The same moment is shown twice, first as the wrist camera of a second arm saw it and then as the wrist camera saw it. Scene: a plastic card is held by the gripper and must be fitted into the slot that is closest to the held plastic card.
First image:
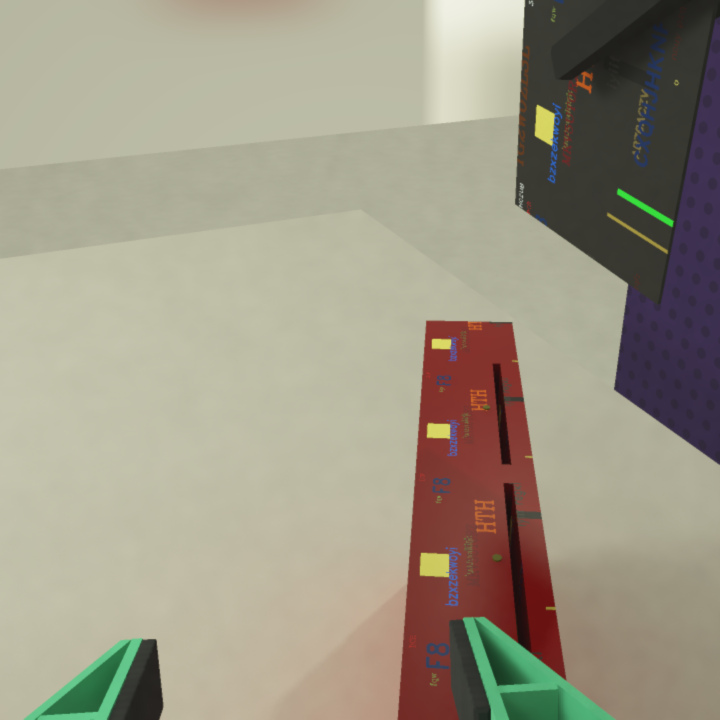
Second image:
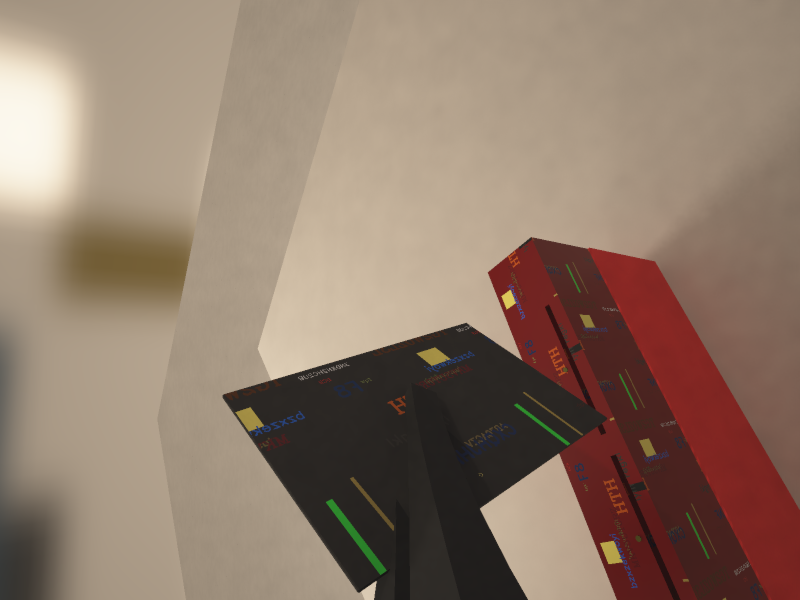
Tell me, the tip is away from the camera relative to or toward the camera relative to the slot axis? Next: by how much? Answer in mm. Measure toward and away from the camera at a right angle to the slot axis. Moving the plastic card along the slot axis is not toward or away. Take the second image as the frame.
17.4 mm toward

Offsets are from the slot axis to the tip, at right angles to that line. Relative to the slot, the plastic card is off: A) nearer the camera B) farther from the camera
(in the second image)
A

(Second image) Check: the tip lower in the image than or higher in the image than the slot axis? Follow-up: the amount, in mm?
0.6 mm higher

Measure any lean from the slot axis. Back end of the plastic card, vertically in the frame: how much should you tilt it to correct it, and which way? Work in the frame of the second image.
13°, up

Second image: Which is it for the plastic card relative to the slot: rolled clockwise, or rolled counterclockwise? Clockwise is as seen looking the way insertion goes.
Counterclockwise

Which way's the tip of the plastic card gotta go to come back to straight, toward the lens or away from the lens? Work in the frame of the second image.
Toward

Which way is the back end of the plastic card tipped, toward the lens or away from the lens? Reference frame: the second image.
Toward the lens
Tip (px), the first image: [581, 249]
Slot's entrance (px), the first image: [500, 408]
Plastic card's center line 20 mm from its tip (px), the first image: [589, 176]
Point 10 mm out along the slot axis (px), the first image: [502, 377]
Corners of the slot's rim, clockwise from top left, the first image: [492, 363], [500, 363], [511, 464], [501, 464]
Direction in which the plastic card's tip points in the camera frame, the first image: [0.08, 0.76, 0.64]
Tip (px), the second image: [528, 365]
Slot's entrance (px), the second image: [573, 365]
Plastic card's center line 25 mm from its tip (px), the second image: [477, 388]
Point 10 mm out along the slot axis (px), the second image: [558, 366]
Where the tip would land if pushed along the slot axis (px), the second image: [614, 362]
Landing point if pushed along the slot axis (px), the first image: [563, 421]

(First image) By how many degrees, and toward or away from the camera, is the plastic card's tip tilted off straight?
14 degrees, away from the camera.

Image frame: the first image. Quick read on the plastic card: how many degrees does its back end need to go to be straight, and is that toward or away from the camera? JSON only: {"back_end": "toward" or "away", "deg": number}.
{"back_end": "away", "deg": 14}
